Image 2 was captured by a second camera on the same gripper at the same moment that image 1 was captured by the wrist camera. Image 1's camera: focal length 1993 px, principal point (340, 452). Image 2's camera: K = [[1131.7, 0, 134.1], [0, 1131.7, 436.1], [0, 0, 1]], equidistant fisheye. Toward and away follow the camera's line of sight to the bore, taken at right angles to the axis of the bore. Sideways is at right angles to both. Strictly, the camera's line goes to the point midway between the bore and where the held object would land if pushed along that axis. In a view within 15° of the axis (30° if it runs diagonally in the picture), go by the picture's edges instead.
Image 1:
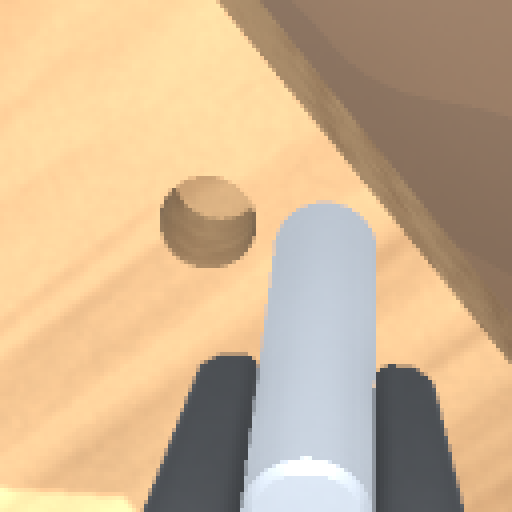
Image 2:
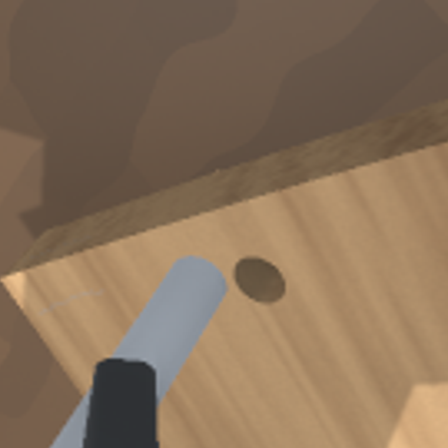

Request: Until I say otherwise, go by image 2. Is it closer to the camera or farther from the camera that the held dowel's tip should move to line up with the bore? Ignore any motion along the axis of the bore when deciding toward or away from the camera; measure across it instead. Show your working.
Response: Image 2: tip at (200, 277), bore at (259, 280)
Image 1: tip at (325, 246), bore at (207, 222)
Let g be the gap along the axis, d the offset away from image 2's camera, and s the offset to the right in image 2
s ≈ -5.3 mm
In image 2 it looks 3.3 mm out along the axis: 0.69 g + 0.72 d + 0.02 s = 3.3
In image 1 it looks 7.3 mm across the axis (right is positive): -0.99 d - 0.12 s = 7.3
Solving: g = 12.0 mm, d = -6.7 mm
Answer: farther

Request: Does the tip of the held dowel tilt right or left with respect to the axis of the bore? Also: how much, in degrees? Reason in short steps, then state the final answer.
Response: Tip at (200, 277)
10 mm back along its center line: (162, 338)
If it were straight, that would be at (156, 335)
The difference has a component of 6.0 px right
At about 10.19 px/mm, that's 6.0 / 10.19 = 0.6 mm
Its back end leans asin(0.6 / 10) = 3° that way, so its tip points left
Answer: left, 3°

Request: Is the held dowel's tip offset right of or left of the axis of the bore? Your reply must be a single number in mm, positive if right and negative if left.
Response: -5.3

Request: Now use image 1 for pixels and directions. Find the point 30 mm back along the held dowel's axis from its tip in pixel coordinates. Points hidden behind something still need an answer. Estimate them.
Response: (308, 492)

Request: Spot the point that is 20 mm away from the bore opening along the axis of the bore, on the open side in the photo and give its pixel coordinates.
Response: (181, 334)

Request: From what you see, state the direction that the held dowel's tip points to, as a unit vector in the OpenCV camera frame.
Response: [0.02, -0.48, 0.88]

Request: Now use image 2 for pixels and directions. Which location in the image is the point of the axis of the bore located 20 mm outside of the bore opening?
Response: (182, 390)

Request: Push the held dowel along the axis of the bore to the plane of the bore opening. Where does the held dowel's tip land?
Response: (246, 217)

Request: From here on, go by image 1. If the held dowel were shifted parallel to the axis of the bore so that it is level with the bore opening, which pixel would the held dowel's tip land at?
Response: (329, 187)
